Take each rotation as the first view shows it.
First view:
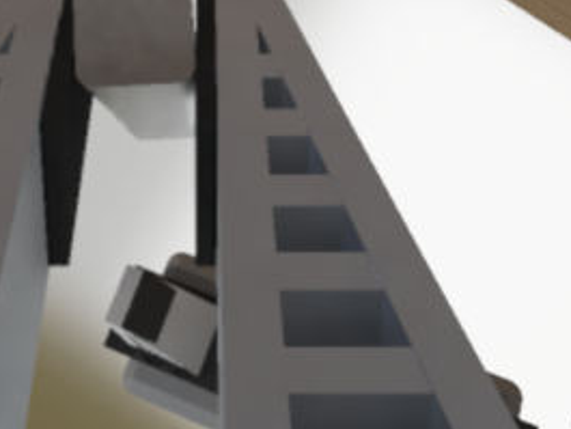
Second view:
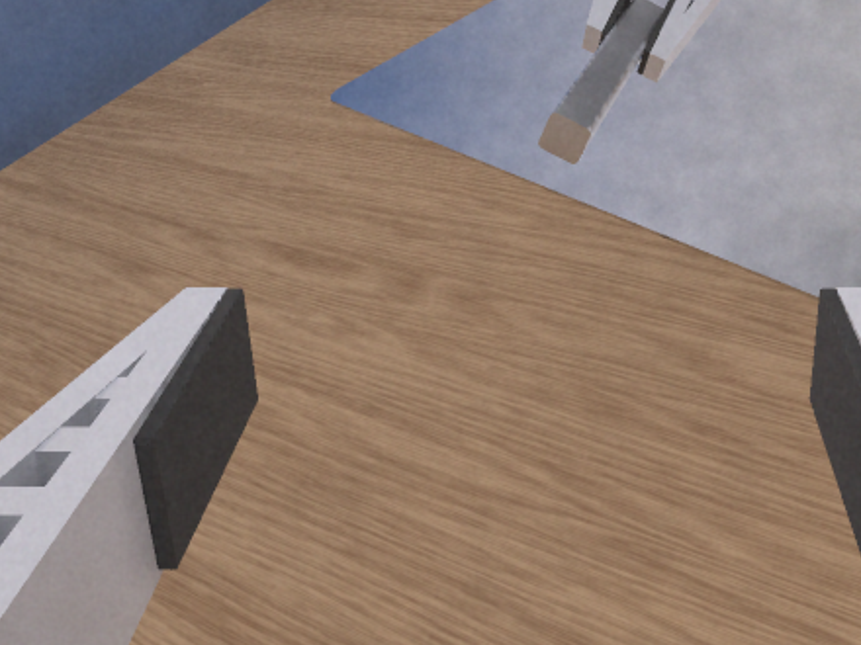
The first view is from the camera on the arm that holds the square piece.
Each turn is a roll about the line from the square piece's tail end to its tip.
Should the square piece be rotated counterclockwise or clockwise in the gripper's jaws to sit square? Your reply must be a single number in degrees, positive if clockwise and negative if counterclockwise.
+3

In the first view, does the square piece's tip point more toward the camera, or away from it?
away
